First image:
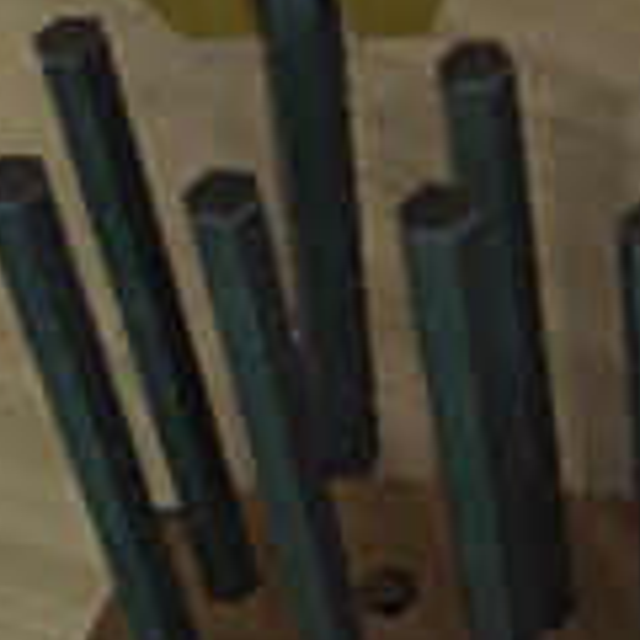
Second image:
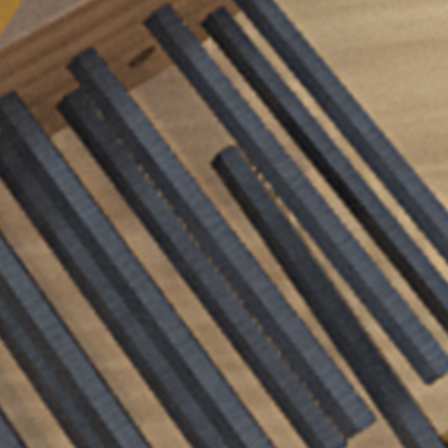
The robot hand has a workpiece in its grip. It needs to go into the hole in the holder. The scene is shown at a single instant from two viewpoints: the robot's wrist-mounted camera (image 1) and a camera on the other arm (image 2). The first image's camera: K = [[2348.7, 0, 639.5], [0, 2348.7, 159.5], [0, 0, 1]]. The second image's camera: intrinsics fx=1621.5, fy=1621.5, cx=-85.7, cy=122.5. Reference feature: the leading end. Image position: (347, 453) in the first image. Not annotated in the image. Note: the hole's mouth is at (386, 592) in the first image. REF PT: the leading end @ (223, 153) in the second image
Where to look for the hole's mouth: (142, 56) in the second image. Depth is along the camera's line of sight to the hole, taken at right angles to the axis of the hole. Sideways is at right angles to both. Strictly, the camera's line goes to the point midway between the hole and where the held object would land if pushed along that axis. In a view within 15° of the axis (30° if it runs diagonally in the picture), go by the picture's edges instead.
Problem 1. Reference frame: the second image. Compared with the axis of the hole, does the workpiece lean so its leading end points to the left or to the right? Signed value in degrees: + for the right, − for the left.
3
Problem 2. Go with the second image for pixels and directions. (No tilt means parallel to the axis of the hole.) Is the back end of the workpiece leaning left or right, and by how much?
Left, 3°
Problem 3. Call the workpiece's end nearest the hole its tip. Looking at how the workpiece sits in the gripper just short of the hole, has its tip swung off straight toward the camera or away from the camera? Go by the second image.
Its tip has swung 5° away from the camera.
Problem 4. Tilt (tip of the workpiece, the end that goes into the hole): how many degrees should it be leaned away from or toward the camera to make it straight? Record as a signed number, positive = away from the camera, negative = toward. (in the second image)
-5°
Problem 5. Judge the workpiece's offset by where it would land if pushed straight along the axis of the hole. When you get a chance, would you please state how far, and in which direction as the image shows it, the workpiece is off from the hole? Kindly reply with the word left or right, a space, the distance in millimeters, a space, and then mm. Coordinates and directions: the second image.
right 0.7 mm
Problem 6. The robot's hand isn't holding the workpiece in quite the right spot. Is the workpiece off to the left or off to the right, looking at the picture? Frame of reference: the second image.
It's off to the right.
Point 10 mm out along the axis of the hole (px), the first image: (371, 523)
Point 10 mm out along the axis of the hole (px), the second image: (182, 108)
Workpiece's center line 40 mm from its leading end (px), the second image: (384, 386)
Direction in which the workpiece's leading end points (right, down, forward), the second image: [-0.46, -0.78, 0.42]
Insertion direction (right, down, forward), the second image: [-0.54, -0.77, 0.34]
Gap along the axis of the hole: 19.2 mm
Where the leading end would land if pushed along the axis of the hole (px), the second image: (146, 54)
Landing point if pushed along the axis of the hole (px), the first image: (377, 591)
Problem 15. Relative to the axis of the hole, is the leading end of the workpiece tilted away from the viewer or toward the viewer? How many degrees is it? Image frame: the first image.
Away, 5°
